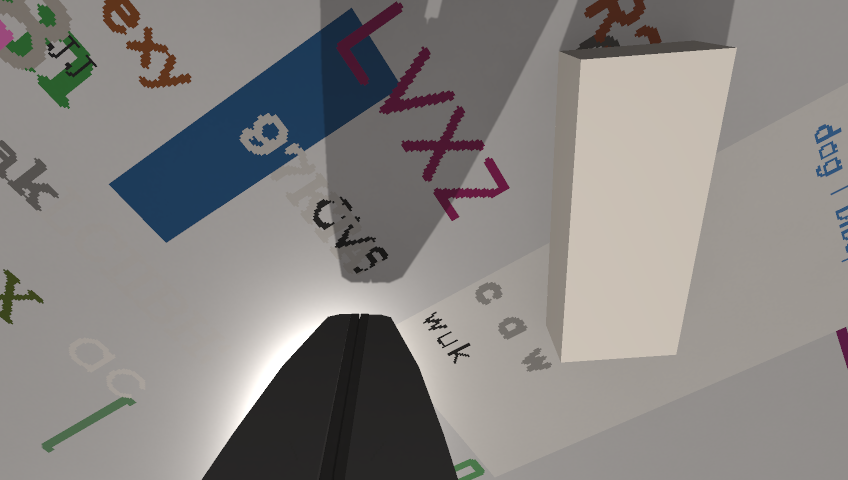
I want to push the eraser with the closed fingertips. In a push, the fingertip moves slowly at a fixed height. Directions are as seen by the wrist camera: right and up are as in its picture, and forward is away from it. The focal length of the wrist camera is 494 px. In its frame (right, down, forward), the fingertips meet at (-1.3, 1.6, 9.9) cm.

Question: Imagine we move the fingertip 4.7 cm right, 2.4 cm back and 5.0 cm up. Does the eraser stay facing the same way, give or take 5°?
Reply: No.

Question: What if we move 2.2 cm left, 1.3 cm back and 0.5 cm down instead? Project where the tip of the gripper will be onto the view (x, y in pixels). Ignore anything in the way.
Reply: (227, 364)

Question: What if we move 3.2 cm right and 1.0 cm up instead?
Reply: (518, 272)
